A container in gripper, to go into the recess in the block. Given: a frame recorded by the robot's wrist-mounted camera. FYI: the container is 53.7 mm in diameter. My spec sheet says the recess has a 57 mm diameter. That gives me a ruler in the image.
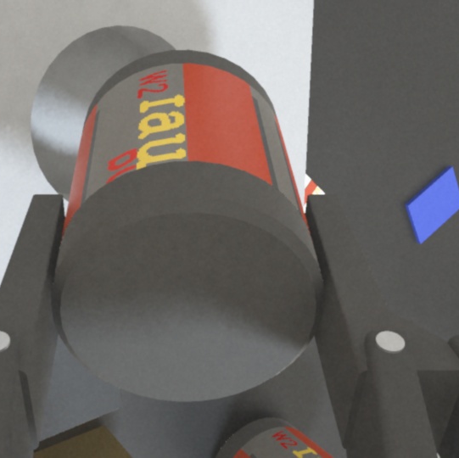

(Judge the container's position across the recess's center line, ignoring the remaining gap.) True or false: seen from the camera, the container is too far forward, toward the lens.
False
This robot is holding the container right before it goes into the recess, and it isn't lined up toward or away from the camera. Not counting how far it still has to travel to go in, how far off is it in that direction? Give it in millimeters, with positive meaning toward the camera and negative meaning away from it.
-5.8 mm
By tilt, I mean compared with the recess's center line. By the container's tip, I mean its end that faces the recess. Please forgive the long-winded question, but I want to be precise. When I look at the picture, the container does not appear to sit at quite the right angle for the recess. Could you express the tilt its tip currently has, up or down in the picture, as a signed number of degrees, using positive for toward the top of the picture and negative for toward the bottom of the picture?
+27°
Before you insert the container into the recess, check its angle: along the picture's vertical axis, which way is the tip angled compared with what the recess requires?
Up
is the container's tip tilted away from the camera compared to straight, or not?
yes
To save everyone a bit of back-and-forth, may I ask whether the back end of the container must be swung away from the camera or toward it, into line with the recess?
Away
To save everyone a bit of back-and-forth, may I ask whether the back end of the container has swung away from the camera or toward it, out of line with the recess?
Toward
